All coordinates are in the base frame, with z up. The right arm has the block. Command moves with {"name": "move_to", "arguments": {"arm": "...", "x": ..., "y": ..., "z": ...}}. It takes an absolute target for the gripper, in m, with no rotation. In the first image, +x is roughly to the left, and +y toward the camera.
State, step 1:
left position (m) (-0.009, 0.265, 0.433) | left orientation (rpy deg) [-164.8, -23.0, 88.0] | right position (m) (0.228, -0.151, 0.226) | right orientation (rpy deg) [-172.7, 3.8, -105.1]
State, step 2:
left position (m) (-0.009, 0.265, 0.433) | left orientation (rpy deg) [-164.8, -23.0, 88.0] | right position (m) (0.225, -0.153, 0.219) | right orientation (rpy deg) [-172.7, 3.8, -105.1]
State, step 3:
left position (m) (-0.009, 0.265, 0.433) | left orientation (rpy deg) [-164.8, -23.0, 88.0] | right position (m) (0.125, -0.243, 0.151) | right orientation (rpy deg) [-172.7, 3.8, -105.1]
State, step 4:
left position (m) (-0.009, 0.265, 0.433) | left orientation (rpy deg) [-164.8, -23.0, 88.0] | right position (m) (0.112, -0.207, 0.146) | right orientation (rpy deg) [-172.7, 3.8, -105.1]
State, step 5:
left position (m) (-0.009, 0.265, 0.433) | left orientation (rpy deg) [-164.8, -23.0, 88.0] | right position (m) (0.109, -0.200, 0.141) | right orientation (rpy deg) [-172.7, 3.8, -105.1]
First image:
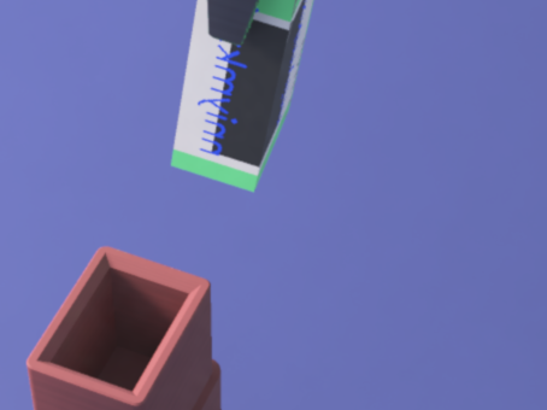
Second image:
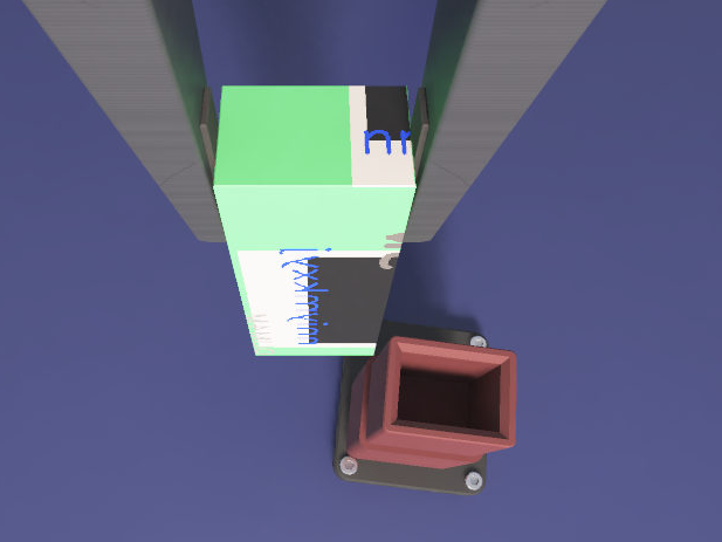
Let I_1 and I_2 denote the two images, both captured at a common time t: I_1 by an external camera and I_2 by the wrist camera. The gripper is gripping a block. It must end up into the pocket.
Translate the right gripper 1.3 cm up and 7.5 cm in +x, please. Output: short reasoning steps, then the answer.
Now at (0.109, -0.200, 0.141)
Move by (0.075, 0.000, 0.013)
x: 0.109 + 0.075 = 0.184
y: -0.200 + 0.000 = -0.200
z: 0.141 + 0.013 = 0.154
Answer: {"name": "move_to", "arguments": {"arm": "right", "x": 0.184, "y": -0.200, "z": 0.154}}

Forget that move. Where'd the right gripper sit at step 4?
(0.112, -0.207, 0.146)

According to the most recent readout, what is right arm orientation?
[-172.7, 3.8, -105.1]

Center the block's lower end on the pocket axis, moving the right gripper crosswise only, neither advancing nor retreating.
{"name": "move_to", "arguments": {"arm": "right", "x": 0.132, "y": -0.165, "z": 0.141}}
